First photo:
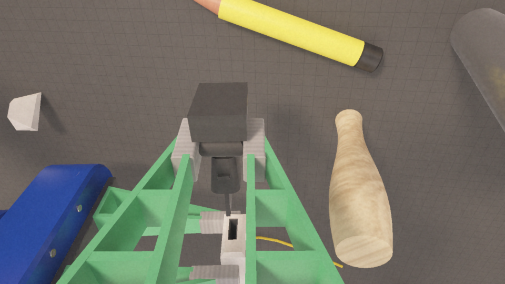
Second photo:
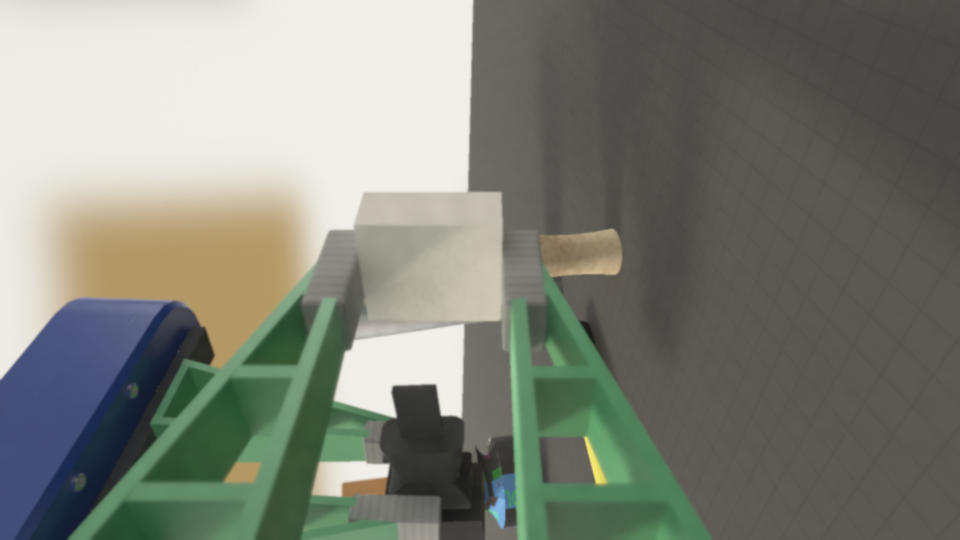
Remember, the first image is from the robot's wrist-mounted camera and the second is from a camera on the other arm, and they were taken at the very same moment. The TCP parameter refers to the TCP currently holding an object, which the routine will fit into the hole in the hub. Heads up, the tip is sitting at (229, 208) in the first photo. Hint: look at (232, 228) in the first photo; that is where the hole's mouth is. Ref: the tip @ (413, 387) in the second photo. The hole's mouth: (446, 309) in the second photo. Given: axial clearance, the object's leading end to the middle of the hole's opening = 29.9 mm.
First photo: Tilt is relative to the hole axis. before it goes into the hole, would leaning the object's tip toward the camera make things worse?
yes

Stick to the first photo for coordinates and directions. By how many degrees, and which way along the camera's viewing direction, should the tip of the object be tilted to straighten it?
3° away from the camera

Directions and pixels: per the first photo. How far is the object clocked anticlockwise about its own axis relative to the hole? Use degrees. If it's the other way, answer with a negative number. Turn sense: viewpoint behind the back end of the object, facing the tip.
0

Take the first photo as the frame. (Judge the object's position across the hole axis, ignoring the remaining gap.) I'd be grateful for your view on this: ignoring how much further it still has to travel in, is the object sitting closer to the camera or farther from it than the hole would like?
closer
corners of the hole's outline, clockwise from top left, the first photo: (230, 219), (236, 219), (235, 238), (229, 238)
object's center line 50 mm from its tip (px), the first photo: (222, 127)
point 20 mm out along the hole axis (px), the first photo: (231, 206)
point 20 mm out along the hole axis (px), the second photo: (449, 363)
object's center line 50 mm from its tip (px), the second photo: (432, 487)
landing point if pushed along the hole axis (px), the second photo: (405, 310)
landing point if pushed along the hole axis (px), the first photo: (231, 243)

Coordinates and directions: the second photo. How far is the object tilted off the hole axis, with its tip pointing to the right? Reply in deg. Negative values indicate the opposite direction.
-3
